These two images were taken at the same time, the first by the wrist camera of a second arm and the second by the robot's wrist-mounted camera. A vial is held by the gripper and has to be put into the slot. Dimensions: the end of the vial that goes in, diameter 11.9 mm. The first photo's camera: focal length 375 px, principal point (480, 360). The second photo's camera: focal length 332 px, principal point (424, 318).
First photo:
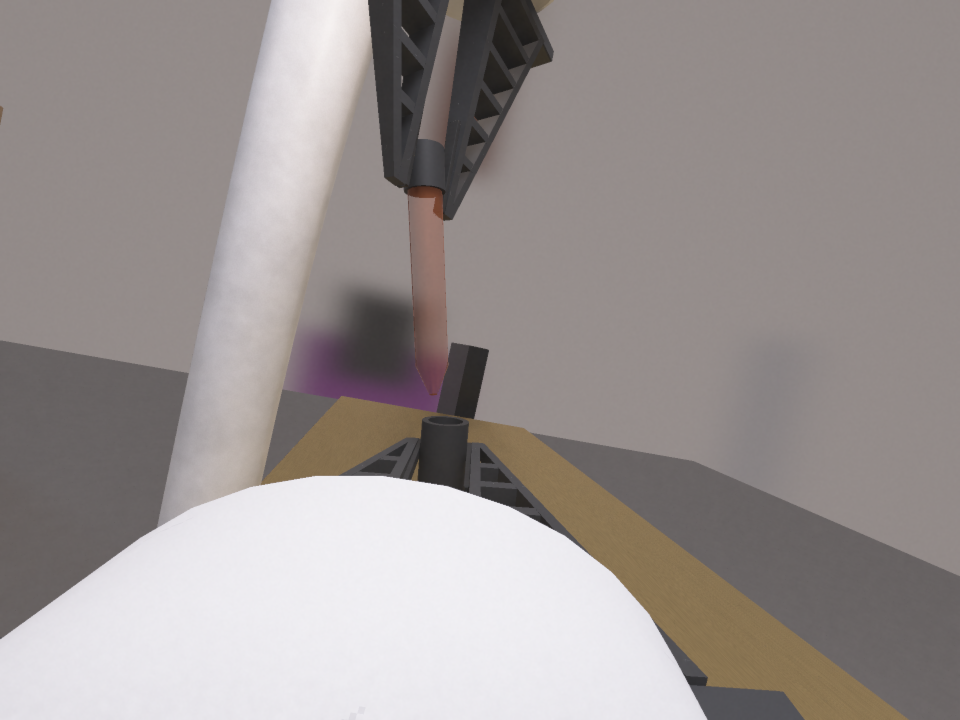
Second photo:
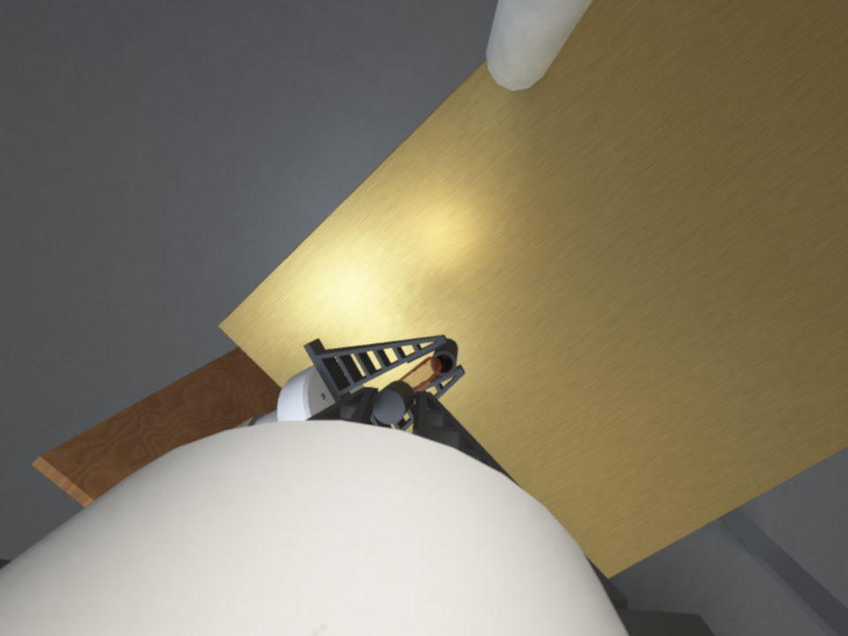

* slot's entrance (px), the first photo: (445, 420)
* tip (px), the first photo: (433, 394)
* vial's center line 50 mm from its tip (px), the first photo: (427, 255)
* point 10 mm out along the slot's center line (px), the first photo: (447, 394)
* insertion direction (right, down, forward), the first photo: [-0.08, 1.00, 0.04]
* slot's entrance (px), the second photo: (443, 363)
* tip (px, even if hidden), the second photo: (435, 362)
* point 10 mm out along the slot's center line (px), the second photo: (442, 367)
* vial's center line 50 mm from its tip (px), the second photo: (413, 383)
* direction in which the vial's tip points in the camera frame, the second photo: [0.26, -0.08, 0.96]
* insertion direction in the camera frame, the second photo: [0.13, -0.13, 0.98]
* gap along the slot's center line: 9.8 mm
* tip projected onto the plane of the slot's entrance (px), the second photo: (437, 358)
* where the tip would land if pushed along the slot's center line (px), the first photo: (431, 420)

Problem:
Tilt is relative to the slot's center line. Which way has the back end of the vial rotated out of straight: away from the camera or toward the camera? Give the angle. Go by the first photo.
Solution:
Toward the camera, 5°

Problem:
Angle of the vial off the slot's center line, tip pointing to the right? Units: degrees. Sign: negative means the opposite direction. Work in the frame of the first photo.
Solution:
7

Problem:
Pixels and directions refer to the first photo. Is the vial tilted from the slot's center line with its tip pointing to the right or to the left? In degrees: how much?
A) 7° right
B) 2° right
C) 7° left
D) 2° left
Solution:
A

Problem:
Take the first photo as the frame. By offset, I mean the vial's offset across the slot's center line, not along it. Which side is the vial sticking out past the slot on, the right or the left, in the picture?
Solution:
left

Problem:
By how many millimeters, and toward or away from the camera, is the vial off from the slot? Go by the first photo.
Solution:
1.5 mm toward the camera.

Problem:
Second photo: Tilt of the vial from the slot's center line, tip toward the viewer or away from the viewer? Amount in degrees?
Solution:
away, 1°
